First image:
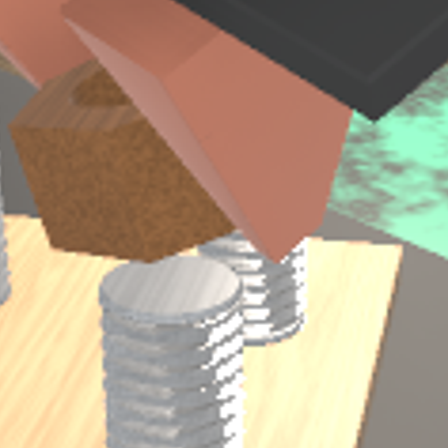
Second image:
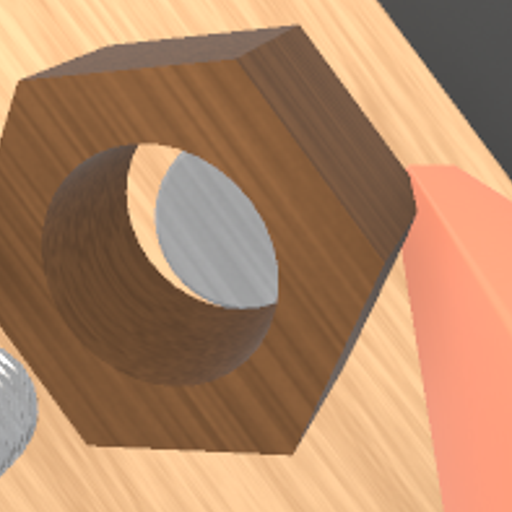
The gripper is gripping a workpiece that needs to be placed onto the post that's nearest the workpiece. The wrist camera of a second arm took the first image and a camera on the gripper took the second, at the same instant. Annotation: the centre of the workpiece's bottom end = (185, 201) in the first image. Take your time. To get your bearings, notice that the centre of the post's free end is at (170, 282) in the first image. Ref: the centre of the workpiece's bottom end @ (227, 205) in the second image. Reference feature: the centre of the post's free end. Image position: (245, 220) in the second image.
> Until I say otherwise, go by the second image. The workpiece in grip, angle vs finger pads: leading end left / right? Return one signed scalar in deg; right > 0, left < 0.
21

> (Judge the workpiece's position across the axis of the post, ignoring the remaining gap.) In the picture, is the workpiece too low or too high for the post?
It's too high in the picture.

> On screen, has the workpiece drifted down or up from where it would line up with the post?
Up

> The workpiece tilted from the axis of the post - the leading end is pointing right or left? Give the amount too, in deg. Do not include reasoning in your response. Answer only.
Right, 11 degrees

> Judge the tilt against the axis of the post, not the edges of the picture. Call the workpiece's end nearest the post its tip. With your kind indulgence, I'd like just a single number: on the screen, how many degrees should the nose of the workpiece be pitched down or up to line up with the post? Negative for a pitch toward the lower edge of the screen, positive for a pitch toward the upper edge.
-10°

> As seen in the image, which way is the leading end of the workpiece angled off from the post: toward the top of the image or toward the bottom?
top

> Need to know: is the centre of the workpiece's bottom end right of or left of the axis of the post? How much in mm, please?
0 mm
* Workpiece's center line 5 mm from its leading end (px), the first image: (176, 171)
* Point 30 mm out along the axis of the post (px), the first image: (166, 98)
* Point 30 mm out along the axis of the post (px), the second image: (201, 264)
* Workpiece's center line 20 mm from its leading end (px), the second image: (157, 266)
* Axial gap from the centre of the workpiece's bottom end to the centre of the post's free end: 13 mm
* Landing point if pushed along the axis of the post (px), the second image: (243, 191)
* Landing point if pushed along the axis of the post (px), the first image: (186, 275)
